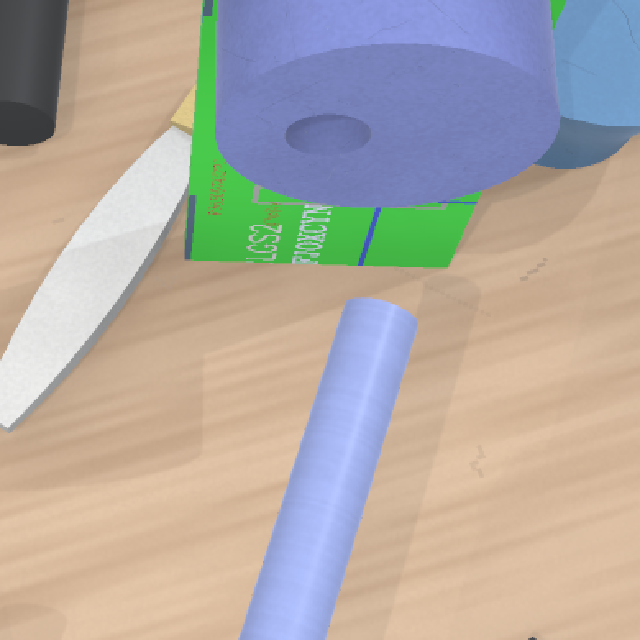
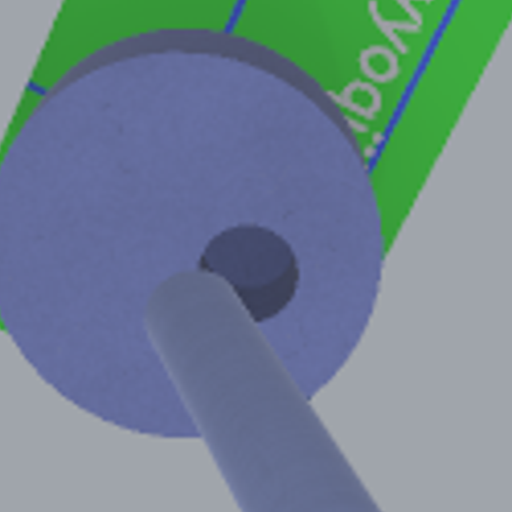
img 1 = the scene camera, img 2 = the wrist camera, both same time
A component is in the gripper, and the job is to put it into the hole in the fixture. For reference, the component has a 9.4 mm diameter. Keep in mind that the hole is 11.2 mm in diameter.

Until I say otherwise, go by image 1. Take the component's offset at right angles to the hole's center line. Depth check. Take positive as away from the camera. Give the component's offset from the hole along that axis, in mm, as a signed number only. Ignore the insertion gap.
+1.3
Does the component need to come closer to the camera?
Yes.
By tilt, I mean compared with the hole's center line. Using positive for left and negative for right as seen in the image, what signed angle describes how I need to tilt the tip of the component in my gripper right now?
17.1°
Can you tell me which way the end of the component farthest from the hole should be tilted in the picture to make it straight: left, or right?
Right
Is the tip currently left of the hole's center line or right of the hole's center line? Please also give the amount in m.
0.0061 m right
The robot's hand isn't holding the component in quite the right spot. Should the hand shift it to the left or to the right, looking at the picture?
It should shift it to the left.
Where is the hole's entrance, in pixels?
(327, 135)
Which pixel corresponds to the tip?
(381, 315)
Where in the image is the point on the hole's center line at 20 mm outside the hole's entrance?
(330, 276)
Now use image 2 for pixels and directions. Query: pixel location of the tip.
(192, 314)
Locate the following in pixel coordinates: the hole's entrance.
(248, 274)
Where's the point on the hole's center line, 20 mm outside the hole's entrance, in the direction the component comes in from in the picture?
(247, 330)
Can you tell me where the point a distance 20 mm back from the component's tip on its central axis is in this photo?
(247, 408)
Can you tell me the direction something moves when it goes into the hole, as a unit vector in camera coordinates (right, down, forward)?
[-0.08, -0.37, 0.93]
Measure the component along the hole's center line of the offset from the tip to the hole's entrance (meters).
0.0248
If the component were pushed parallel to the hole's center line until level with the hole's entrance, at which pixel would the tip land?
(199, 246)
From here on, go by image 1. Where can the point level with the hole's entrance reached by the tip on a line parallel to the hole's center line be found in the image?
(375, 138)
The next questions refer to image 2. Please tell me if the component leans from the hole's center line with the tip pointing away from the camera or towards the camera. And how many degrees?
5.9 degrees towards
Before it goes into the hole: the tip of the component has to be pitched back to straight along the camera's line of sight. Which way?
Away from the lens
